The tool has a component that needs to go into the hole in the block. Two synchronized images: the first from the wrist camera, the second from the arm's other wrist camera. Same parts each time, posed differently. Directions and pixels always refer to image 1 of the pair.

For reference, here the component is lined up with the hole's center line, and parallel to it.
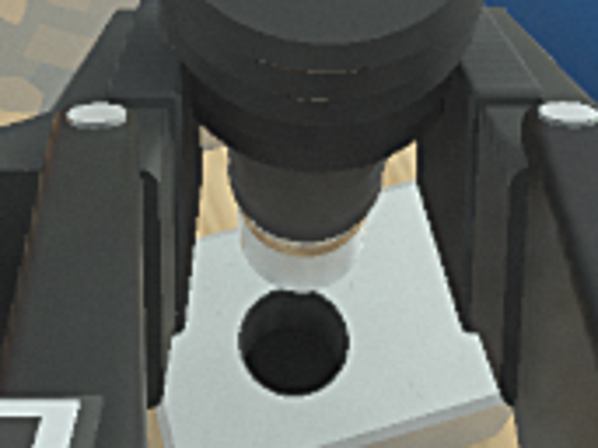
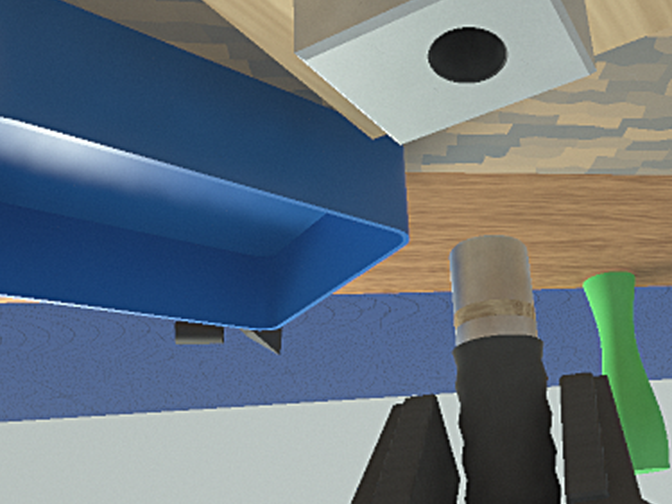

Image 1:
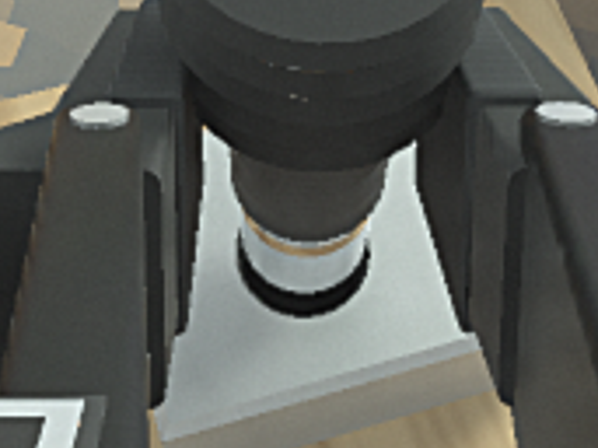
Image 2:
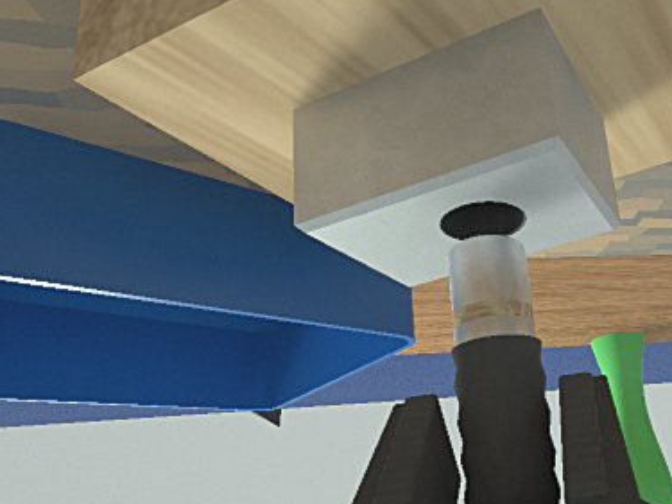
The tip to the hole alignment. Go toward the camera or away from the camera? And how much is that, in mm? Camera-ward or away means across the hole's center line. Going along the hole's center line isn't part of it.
Toward, 0.1 mm
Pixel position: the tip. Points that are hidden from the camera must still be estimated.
(303, 233)
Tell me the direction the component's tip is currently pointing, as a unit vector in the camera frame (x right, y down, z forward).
[0.00, 0.52, 0.86]

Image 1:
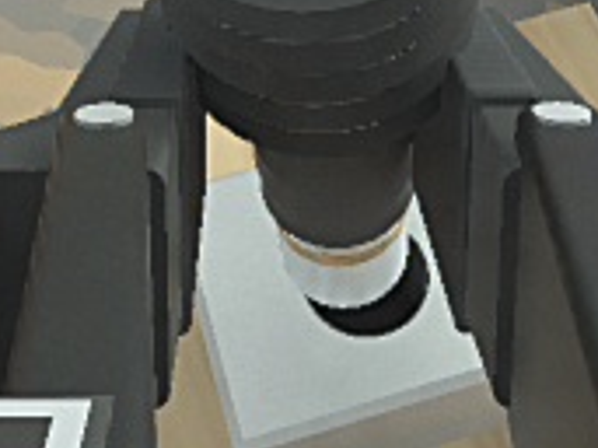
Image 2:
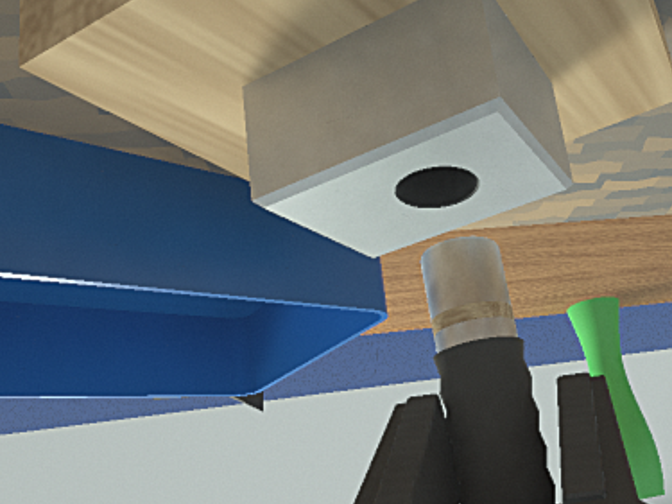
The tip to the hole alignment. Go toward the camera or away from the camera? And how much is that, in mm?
Away, 3.6 mm
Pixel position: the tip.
(344, 249)
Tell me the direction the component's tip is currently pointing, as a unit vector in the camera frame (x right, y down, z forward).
[0.08, 0.57, 0.82]

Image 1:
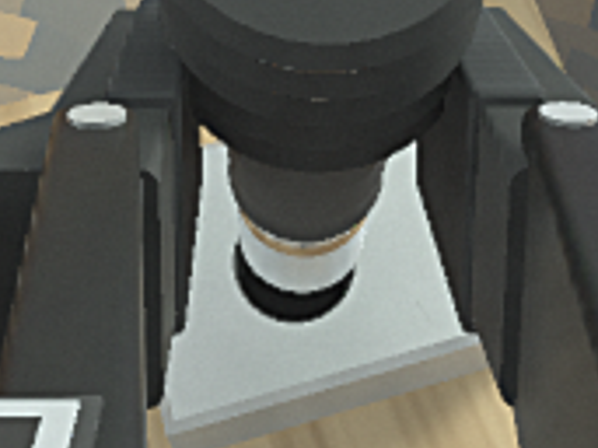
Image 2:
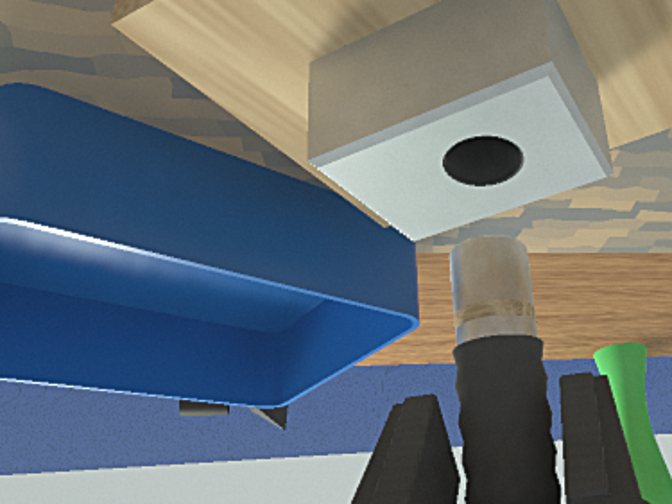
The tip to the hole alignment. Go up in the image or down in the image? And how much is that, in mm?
Up, 2.9 mm
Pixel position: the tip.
(301, 233)
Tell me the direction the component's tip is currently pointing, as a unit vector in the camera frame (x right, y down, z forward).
[-0.01, 0.52, 0.86]
